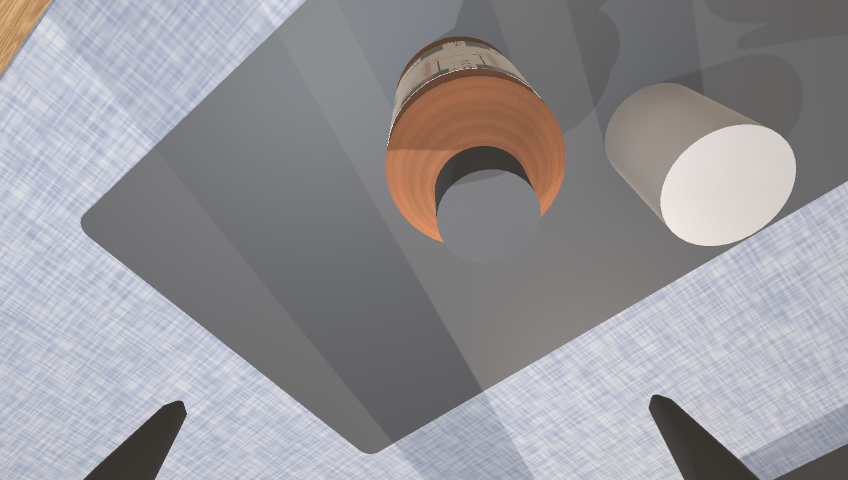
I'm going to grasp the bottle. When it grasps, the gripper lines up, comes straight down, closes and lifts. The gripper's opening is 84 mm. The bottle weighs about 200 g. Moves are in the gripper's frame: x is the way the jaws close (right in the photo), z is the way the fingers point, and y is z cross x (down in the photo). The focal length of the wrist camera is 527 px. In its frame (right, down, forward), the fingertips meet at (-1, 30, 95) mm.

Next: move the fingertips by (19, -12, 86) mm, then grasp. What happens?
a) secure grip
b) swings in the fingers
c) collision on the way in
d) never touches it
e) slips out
a

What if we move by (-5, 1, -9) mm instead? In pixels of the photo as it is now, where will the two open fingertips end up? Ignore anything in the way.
(132, 453) and (636, 447)

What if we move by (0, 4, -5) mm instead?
(179, 443) and (655, 437)

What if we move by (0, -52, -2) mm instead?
(90, 127) and (733, 121)

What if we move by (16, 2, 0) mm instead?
(277, 415) and (736, 409)
